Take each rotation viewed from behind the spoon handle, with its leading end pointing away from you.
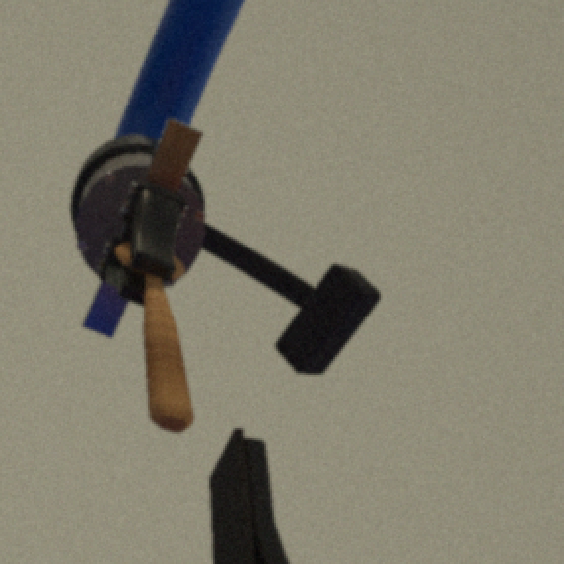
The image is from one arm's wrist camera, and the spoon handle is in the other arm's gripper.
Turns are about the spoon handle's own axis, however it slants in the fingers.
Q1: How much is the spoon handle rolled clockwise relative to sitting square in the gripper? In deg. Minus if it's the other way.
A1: +8

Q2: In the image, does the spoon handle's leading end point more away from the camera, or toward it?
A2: toward

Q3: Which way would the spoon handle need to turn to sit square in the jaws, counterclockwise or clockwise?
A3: counterclockwise
